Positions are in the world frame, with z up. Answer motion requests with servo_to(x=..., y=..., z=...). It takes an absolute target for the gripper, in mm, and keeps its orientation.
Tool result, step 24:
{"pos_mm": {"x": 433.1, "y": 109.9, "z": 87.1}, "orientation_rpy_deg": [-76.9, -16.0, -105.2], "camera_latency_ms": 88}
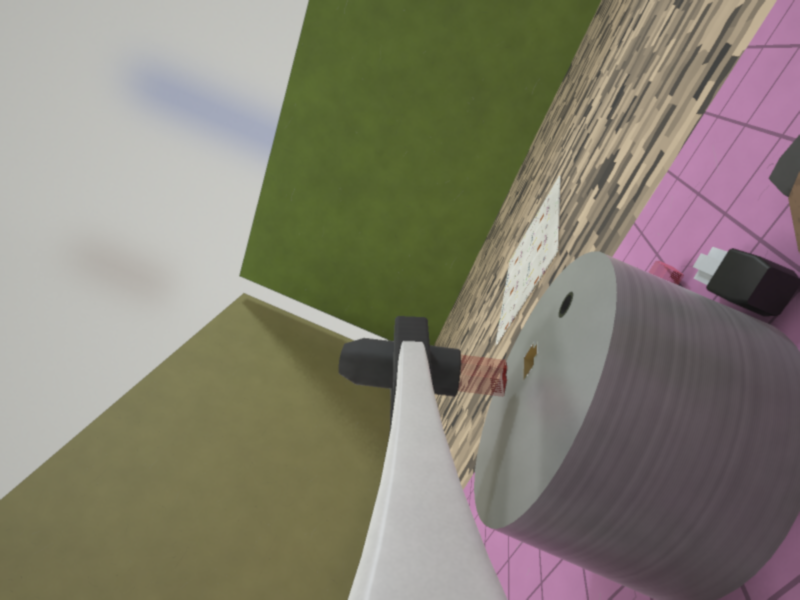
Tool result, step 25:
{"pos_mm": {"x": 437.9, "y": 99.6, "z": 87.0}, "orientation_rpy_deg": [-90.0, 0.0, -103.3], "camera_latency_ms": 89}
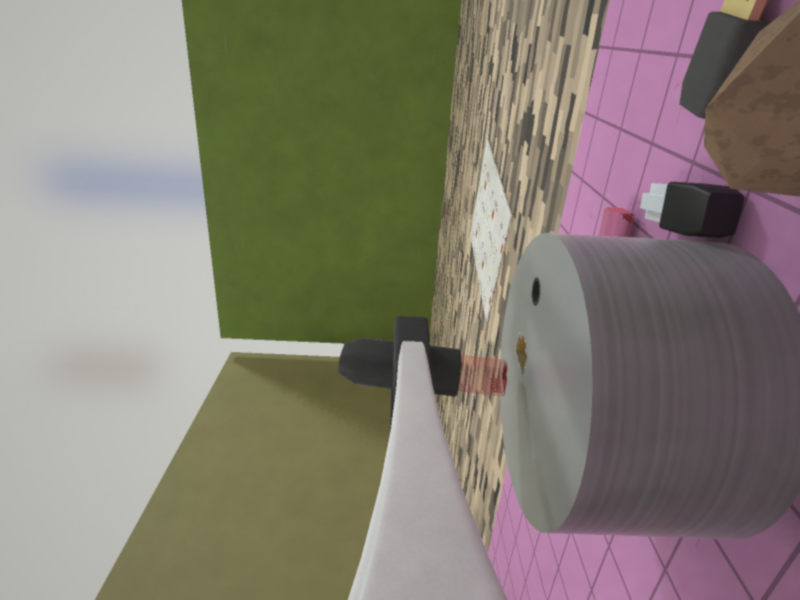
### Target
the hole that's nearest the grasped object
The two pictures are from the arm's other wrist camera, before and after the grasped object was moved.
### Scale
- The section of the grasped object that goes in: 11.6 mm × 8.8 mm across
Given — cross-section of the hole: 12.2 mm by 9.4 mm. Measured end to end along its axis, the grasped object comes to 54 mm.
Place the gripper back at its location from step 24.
servo_to(x=433.1, y=109.9, z=87.1)

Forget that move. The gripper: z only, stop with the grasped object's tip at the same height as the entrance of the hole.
servo_to(x=437.9, y=99.6, z=81.8)

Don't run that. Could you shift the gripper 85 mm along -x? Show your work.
Now at {"x": 437.9, "y": 99.6, "z": 87.0}
Move by {"x": -85.0, "y": 0.0, "z": 0.0}
x: 437.9 - 85.0 = 352.9
y: 99.6 + 0.0 = 99.6
z: 87.0 + 0.0 = 87.0
Final answer: servo_to(x=352.9, y=99.6, z=87.0)
